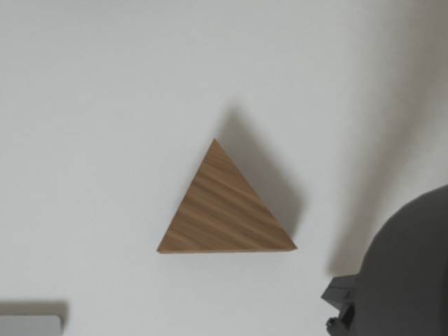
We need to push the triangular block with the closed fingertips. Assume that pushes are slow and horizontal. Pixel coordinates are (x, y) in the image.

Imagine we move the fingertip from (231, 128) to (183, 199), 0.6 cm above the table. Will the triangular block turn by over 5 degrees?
Yes.
